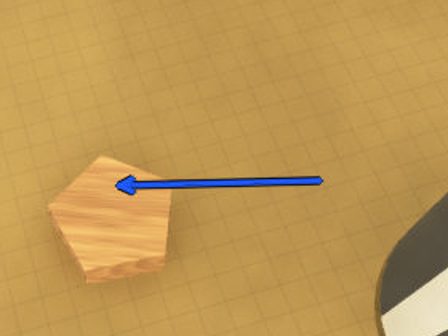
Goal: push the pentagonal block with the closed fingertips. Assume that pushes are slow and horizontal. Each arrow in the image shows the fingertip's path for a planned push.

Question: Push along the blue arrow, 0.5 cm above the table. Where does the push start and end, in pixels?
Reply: From [319, 180] to [119, 185]

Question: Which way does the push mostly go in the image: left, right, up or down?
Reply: left

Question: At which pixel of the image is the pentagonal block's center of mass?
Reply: [115, 221]

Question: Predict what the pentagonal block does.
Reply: It slides, and turns counterclockwise by about 50° (seen from above).
